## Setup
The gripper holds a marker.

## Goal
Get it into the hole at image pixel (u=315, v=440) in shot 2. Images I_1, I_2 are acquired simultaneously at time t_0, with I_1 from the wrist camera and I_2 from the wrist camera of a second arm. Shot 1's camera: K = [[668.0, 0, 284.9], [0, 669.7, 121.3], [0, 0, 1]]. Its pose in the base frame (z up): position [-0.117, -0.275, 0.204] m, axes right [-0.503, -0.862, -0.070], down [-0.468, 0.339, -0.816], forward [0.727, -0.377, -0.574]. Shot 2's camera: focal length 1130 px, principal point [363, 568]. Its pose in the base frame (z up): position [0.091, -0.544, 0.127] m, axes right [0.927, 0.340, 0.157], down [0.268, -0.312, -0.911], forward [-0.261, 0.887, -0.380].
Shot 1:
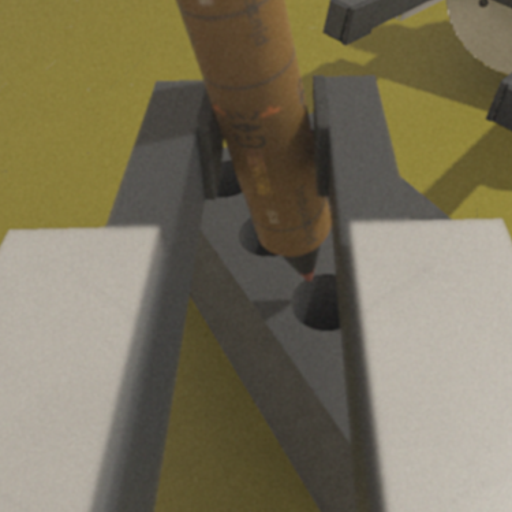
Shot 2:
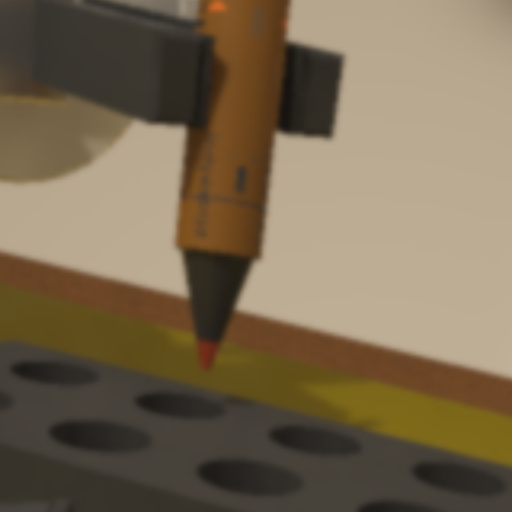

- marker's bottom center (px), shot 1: [308, 278]
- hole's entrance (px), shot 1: [270, 233]
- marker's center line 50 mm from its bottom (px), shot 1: [272, 149]
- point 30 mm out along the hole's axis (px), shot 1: [261, 154]
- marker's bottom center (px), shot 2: [205, 370]
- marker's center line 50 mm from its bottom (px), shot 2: [232, 119]
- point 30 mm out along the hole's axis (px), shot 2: [337, 292]
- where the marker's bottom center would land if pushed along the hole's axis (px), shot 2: [201, 406]
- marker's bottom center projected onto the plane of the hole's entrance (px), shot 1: [310, 298]
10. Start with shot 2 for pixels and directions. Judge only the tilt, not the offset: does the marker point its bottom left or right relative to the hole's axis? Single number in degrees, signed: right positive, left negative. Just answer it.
1
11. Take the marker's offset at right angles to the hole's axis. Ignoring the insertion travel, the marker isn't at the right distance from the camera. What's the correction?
Bring it closer to the camera.
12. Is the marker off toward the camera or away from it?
away
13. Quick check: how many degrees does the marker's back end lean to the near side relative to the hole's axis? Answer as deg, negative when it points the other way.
-11
